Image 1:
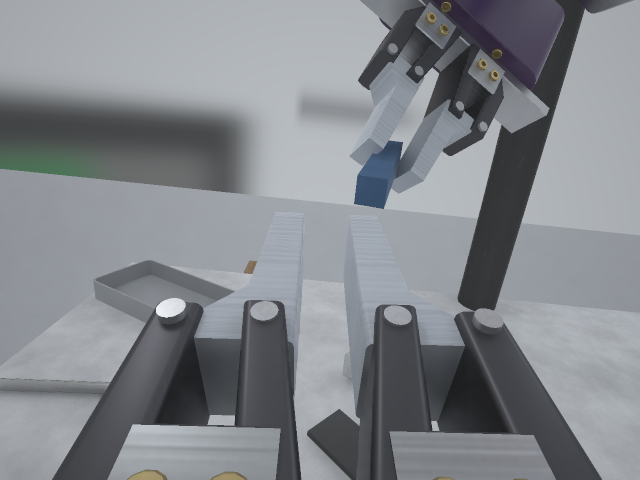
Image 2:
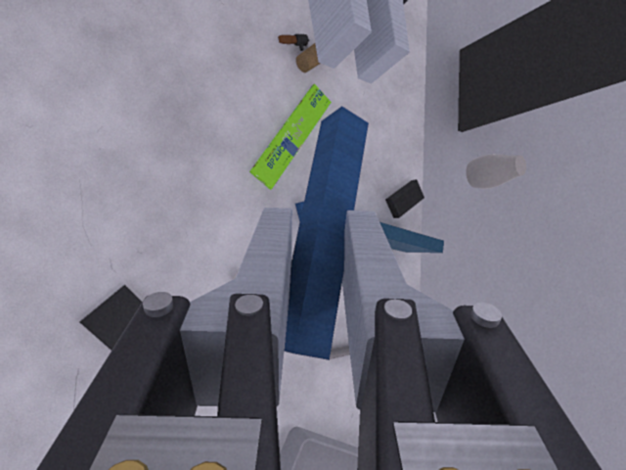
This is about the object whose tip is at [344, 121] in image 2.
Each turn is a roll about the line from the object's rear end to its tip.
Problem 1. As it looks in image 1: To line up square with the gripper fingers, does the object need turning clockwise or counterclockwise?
clockwise
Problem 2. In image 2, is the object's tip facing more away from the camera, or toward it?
away
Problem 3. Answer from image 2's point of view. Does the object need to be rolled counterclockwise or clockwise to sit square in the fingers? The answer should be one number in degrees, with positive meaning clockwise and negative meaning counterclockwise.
-32.4
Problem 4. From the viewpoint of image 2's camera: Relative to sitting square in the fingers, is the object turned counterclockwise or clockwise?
clockwise
